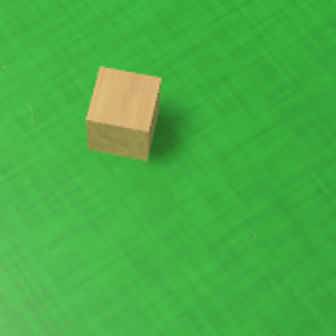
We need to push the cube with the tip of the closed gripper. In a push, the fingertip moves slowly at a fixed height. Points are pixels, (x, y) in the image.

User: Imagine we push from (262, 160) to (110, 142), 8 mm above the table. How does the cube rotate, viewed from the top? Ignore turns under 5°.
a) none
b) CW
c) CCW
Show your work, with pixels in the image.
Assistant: In the image, it goes mostly left.
The center of mass is at (124, 114). Projected to the push's height, it's at (124, 119).
The push's line passes below the center of mass.
Pushing left, below the center of mass, turns it clockwise.
Answer: b
